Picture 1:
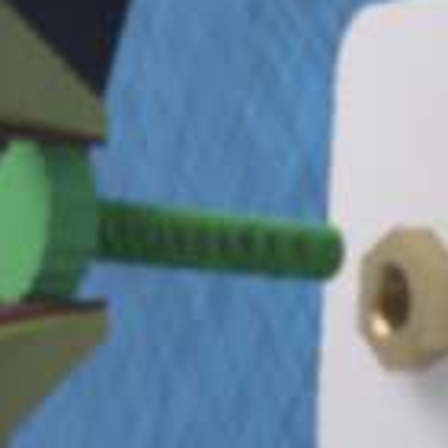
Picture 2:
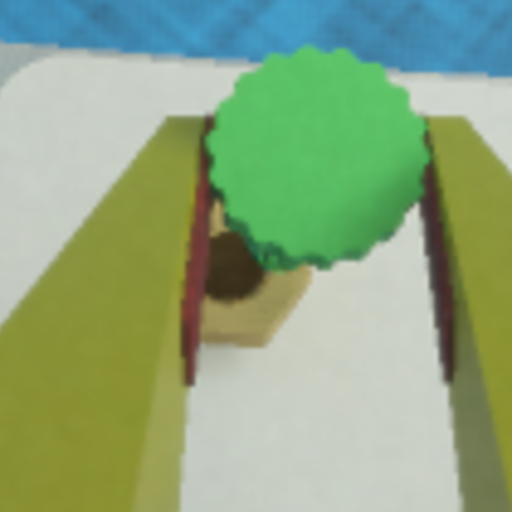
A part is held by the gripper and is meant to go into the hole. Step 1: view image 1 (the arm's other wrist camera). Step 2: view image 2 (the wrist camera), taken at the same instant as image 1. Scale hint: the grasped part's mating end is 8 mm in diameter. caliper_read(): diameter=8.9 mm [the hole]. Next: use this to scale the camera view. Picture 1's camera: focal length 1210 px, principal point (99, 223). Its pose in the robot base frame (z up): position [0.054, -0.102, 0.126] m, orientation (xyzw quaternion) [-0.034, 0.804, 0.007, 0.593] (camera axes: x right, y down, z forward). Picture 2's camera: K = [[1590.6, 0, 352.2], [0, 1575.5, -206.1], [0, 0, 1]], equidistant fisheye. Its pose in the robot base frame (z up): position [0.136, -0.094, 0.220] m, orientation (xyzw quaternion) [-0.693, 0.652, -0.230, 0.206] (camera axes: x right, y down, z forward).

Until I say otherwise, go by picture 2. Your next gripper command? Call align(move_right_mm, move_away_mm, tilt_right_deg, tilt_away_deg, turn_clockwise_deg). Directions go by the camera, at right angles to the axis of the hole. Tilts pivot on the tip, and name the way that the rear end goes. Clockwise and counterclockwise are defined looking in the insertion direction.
align(-6.0, 0.3, -4, 10, 0)
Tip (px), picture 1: (328, 253)
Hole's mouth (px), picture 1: (389, 299)
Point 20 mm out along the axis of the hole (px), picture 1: (253, 298)
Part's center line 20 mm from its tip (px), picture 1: (199, 240)
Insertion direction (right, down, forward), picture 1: [0.95, 0.03, 0.30]
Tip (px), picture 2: (279, 239)
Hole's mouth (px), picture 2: (228, 264)
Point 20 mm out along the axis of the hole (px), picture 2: (224, 204)
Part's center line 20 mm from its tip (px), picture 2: (294, 206)
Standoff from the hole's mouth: 9.4 mm
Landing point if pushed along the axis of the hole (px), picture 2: (278, 265)
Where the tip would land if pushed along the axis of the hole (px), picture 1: (391, 255)

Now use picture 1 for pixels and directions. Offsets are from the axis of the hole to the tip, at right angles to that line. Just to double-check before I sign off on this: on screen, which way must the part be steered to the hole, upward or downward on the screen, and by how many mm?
Downward, 6.0 mm

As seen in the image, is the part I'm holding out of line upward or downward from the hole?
upward
